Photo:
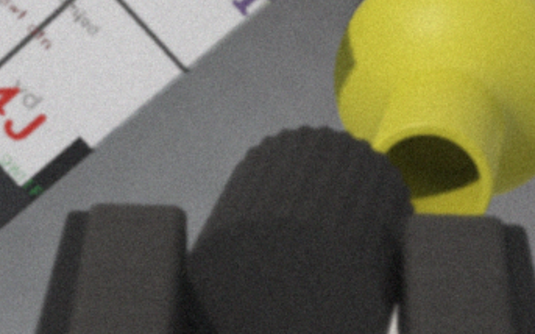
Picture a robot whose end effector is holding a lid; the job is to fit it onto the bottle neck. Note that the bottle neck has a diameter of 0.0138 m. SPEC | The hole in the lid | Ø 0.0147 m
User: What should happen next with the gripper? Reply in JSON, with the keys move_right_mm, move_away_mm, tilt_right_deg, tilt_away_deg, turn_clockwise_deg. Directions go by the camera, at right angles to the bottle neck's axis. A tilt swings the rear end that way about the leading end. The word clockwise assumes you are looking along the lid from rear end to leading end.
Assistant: {"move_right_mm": 9.4, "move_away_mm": 2.0, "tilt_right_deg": 0, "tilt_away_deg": 0, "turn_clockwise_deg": 0}
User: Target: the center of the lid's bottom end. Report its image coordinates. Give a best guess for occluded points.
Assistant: (319, 214)
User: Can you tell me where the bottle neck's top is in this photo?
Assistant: (428, 182)
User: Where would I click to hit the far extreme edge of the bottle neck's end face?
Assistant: (409, 236)
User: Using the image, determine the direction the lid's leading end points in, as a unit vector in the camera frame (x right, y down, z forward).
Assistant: [0.23, -0.30, 0.93]
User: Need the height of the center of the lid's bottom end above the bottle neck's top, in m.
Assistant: 0.0182 m
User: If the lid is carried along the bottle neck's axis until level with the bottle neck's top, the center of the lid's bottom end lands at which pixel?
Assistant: (350, 137)
